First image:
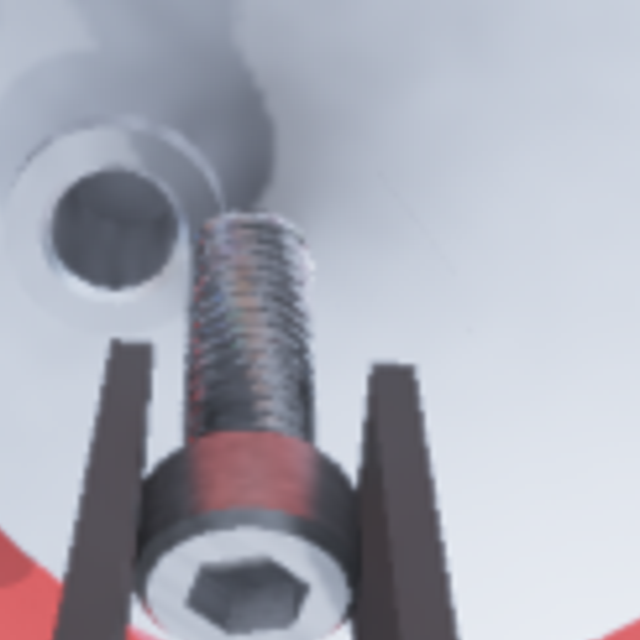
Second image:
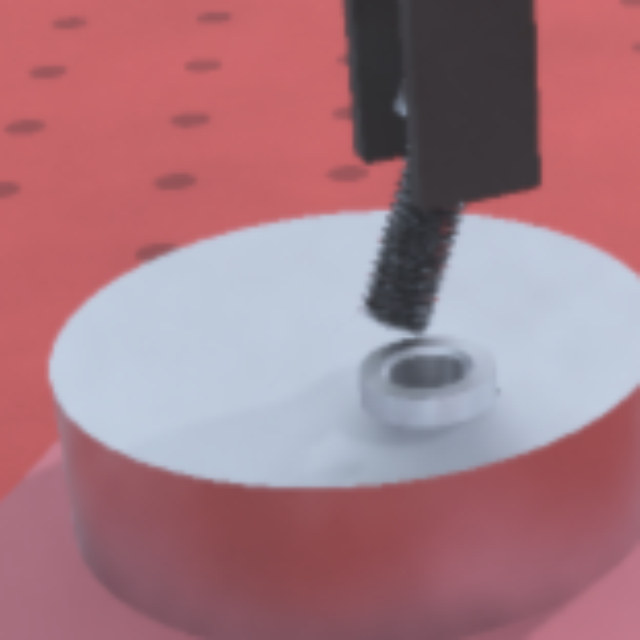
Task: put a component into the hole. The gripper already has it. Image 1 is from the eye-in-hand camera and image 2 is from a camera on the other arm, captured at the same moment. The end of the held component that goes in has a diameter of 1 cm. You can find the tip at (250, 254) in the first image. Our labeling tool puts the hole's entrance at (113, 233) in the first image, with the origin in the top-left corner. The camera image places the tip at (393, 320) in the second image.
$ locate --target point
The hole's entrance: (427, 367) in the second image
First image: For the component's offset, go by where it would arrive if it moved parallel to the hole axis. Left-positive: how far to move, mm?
11.0 mm
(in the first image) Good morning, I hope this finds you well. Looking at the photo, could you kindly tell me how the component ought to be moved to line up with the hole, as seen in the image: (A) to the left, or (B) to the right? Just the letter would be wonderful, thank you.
A
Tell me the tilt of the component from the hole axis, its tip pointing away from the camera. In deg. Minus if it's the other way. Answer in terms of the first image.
-22.5
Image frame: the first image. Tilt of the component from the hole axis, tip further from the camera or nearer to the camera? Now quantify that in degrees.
nearer, 22.5°
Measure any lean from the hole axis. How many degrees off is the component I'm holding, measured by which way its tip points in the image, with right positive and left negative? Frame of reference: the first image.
-3.1°
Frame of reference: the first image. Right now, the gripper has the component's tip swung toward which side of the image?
Left
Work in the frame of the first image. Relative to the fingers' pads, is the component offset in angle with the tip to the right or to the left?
left
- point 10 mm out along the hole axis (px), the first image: (104, 272)
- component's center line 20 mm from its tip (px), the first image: (248, 432)
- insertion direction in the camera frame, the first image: [0.08, -0.34, 0.94]
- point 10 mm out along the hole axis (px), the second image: (422, 297)
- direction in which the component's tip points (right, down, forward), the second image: [-0.31, 0.93, 0.21]
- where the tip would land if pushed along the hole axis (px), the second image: (394, 333)
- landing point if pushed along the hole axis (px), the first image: (250, 246)
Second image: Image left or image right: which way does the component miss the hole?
Image left
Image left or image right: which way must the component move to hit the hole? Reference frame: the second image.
Image right
